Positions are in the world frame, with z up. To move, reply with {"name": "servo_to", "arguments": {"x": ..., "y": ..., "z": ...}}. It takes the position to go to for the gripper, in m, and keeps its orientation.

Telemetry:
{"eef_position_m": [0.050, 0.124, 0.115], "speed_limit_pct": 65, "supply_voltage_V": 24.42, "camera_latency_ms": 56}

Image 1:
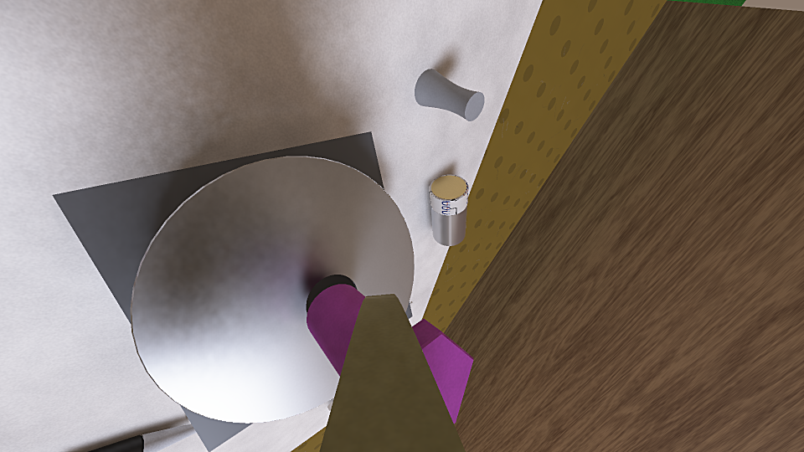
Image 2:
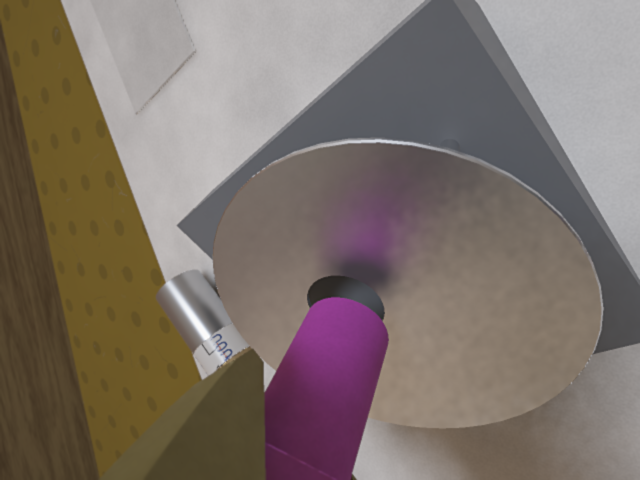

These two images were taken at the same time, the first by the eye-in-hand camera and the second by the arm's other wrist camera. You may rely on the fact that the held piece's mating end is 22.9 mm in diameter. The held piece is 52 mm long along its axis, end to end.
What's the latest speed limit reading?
65%
